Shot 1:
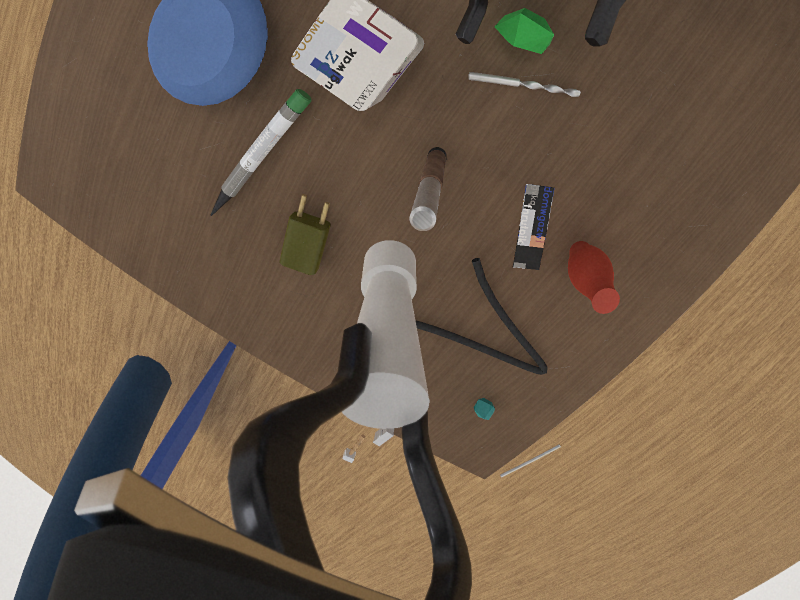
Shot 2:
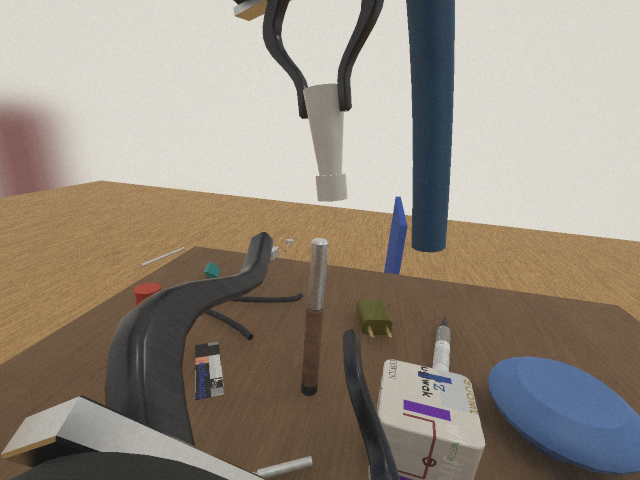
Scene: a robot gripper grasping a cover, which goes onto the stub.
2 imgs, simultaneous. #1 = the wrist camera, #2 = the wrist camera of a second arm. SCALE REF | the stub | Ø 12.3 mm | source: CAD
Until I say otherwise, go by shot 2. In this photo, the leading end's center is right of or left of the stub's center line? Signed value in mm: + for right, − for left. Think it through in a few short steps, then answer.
Leading end at [332, 199], stub at [320, 239]
Gap along the axis ≈ 26.7 mm
Pushed straight on, it lands at [329, 235]
Its miss has a component of 8.9 px right
Scale that way ≈ 1.39 px/mm
Offset = 8.9 / 1.39 = 6.4 mm
=> 6.4
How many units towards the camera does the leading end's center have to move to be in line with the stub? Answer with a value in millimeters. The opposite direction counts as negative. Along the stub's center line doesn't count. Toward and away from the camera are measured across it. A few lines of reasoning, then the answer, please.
Shot 2: leading end at [332, 199], stub at [320, 239]
Shot 1: leading end at [390, 261], stub at [422, 220]
Let g be the gap along the axis, d the offset away from shot 2's camera, and s the offset to the right in shot 2
s ≈ 6.4 mm
In shot 2 it looks 29.4 mm out along the axis: 0.94 g + 0.33 d = 29.4
In shot 1 it looks 19.8 mm out along the axis: 0.36 g + 0.91 d - 0.22 s = 19.8
Solving: g = 26.8 mm, d = 12.7 mm
=> 12.7
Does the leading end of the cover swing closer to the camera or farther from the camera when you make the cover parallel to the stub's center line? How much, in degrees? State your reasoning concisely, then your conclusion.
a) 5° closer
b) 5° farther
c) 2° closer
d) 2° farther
If it were straight, the cover would be seen about 78° from end-on
It's seen about 83° from end-on
Its rear end leans 83 - 78 = 5° farther from the camera, so its leading end points closer to the camera
=> b
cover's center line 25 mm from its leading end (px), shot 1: [387, 300]
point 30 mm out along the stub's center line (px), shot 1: [416, 246]
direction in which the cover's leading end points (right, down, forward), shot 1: [0.01, -0.64, 0.77]
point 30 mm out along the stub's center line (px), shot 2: [323, 197]
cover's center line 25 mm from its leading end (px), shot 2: [329, 163]
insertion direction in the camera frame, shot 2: [-0.07, 0.93, 0.35]
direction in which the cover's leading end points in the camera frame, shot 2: [0.09, 0.96, 0.26]
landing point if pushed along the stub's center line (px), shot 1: [398, 236]
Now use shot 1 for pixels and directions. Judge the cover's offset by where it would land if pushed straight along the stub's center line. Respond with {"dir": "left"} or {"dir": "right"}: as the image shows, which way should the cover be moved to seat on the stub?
{"dir": "right"}
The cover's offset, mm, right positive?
-8.6 mm
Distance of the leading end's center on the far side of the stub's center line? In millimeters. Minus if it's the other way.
11.4
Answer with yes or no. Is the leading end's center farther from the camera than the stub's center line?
yes
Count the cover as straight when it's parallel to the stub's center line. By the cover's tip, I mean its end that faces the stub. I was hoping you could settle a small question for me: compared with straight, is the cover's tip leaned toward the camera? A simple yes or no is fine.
Yes
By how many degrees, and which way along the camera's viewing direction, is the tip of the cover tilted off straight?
7° toward the camera
